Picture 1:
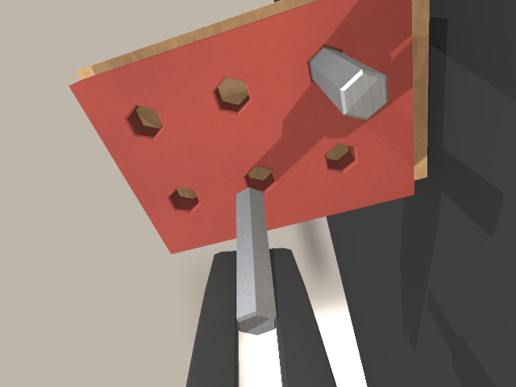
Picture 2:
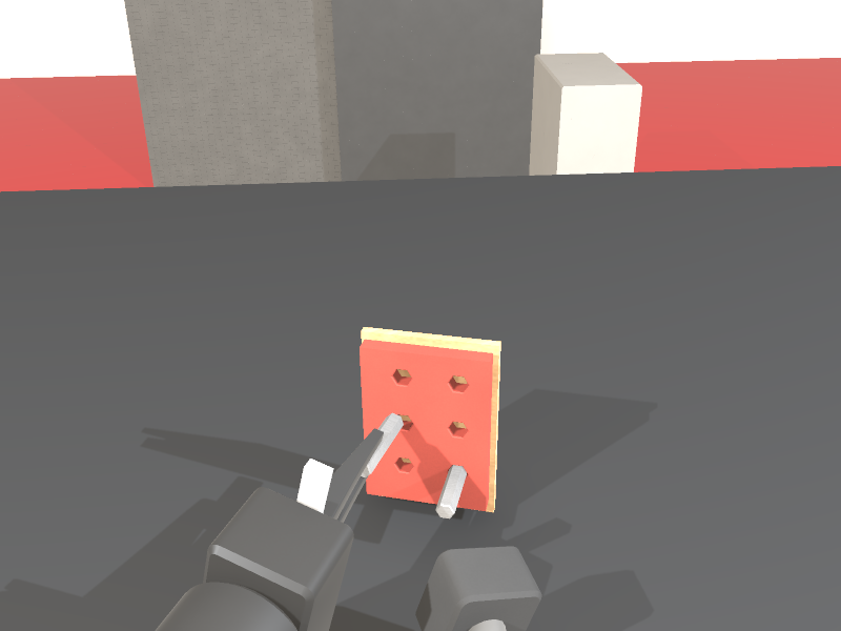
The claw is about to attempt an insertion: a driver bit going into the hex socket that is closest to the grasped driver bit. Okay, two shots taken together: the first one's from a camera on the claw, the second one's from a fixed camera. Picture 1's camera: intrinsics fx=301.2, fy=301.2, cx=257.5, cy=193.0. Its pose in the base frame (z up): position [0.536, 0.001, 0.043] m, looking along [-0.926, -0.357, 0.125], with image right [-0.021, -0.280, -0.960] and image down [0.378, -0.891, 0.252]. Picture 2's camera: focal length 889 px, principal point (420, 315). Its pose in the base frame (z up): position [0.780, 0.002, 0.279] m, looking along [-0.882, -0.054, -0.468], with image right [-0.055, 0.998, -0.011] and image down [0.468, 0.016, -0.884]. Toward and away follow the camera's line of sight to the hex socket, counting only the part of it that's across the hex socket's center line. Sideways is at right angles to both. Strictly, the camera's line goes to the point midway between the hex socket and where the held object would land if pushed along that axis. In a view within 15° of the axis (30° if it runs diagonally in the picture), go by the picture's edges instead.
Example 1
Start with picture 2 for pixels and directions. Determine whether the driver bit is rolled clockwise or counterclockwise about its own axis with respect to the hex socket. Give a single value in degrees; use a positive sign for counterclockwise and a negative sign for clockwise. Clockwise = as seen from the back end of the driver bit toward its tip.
-14
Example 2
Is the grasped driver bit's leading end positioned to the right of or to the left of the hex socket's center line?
Left
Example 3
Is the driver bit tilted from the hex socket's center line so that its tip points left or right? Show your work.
Tip at (395, 420)
10 mm back along its center line: (386, 432)
If it were straight, that would be at (389, 433)
The difference has a component of 2.5 px left
At about 2.32 px/mm, that's 2.5 / 2.32 = 1.1 mm
Its back end leans asin(1.1 / 10) = 6° that way, so its tip points right
=> Right
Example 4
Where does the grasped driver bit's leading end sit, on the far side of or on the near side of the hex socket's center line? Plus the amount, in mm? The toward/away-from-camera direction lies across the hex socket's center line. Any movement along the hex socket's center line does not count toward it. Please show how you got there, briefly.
Picture 2: tip at (395, 420), hex socket at (403, 423)
Picture 1: tip at (249, 198), hex socket at (260, 180)
Let g be the gap along the axis, d the offset away from picture 2's camera, and s the offset to the right in picture 2
s ≈ -3.6 mm
In picture 2 it looks 0.3 mm out along the axis: 0.61 g + 0.79 d + 0.01 s = 0.3
In picture 1 it looks -3.3 mm across the axis (right is positive): 0.99 d + 0.15 s = -3.3
Solving: g = 4.2 mm, d = -2.8 mm
=> Near side, 2.8 mm
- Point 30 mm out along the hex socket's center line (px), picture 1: (265, 252)
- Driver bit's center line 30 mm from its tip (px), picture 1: (255, 290)
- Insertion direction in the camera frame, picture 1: [-0.03, -0.53, 0.85]
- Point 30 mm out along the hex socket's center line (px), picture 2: (385, 463)
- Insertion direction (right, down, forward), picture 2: [0.23, -0.46, 0.86]
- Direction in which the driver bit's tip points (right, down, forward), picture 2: [0.34, -0.44, 0.83]
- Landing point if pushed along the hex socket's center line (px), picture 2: (397, 415)
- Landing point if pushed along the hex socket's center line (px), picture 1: (249, 190)
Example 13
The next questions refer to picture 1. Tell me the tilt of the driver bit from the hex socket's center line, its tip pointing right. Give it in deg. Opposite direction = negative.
-1
